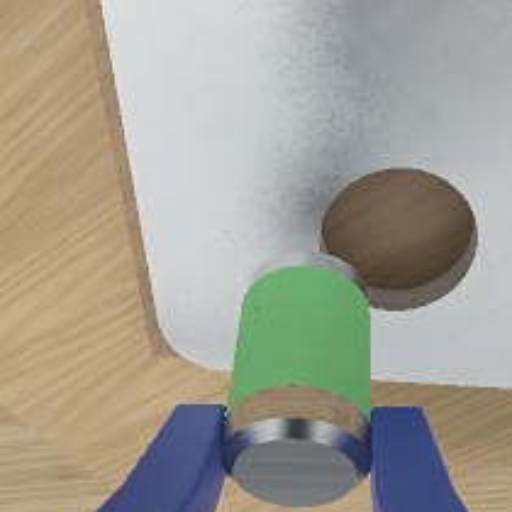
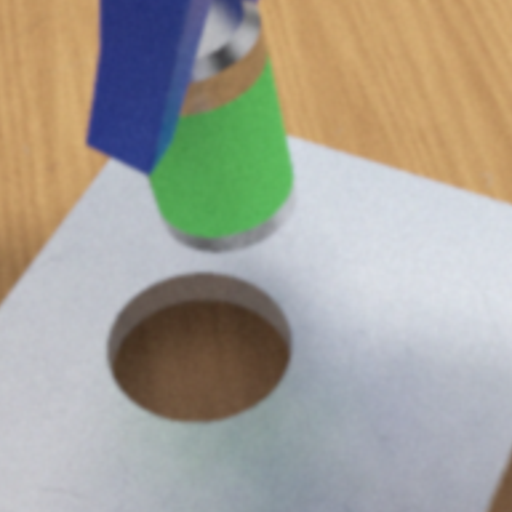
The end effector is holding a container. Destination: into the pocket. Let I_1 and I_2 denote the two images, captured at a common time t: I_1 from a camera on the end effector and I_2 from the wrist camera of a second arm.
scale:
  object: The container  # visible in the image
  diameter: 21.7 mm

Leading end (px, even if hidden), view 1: (307, 293)
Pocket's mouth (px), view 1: (397, 245)
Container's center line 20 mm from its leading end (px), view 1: (301, 381)
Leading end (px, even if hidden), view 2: (230, 209)
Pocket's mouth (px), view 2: (199, 344)
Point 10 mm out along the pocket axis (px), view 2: (195, 305)
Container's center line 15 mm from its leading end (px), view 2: (212, 140)
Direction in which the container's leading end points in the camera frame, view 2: [0.20, 0.66, 0.73]
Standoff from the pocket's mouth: 0.0154 m
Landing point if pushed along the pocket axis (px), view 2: (234, 271)
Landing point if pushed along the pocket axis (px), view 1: (313, 247)
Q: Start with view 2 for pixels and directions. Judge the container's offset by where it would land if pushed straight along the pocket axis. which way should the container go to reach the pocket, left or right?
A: left
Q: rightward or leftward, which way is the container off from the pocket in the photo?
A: rightward
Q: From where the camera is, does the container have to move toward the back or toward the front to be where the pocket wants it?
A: front
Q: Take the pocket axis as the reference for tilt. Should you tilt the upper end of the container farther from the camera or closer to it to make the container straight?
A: closer
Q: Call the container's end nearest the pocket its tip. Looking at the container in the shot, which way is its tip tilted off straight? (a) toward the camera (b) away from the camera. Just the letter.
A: a
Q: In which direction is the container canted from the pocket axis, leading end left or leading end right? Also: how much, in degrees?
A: 8.1° right
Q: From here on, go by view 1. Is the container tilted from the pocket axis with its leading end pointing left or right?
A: Left
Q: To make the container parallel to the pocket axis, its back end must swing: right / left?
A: Left
